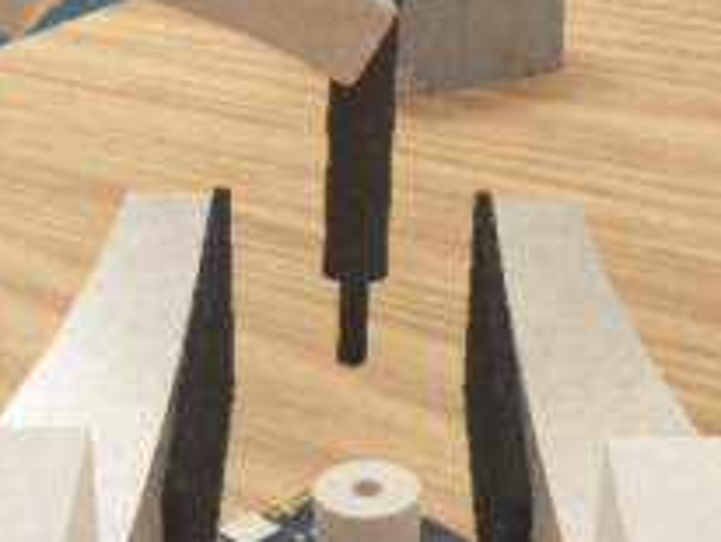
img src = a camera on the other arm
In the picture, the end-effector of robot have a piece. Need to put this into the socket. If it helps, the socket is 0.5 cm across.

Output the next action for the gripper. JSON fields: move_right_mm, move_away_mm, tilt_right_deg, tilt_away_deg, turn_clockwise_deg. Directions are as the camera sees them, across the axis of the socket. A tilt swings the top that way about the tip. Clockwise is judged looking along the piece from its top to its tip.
{"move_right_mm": 2.1, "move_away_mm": -0.4, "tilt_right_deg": -3, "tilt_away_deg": -6, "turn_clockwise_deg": 0}
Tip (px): (351, 361)
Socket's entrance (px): (366, 488)
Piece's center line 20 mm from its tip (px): (356, 237)
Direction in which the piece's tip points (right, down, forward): [-0.04, 0.93, 0.37]
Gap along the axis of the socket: 22.8 mm
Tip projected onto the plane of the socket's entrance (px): (353, 487)
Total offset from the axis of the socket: 2.1 mm
